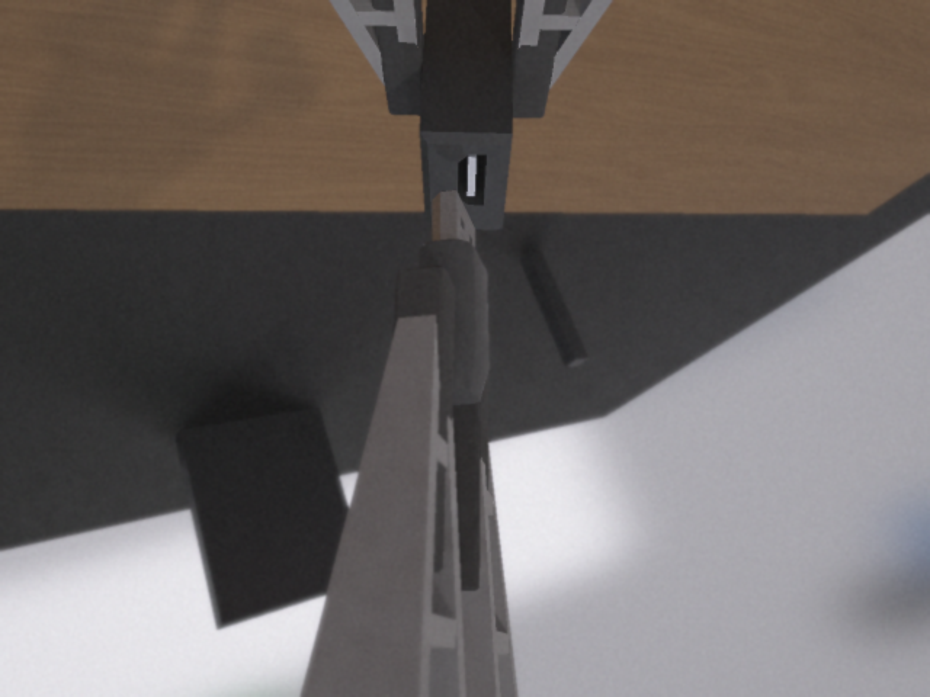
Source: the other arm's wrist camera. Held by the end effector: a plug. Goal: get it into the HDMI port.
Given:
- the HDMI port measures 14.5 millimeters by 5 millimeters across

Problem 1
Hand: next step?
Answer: Tilt the plug's tail end 8 degrees nearer to the camera, pivoting on its leading end. Twist it 14 degrees clockwise, as seen from its tail end. Move the plug 3.1 mm to the right and 4.5 mm further from the camera. Then guide it straight in.
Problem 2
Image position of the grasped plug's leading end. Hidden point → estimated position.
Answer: (453, 210)
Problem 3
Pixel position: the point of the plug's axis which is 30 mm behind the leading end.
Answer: (454, 383)
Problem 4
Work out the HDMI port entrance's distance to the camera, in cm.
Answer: 13.1 cm
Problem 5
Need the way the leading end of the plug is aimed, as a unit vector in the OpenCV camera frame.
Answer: [-0.01, -0.96, 0.29]
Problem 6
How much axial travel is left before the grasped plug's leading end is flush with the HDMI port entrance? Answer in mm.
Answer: 9.6 mm
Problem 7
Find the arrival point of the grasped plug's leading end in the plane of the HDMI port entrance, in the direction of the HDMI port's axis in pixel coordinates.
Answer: (454, 164)
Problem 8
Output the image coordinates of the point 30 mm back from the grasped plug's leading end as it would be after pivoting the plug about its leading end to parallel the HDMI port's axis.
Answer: (448, 375)
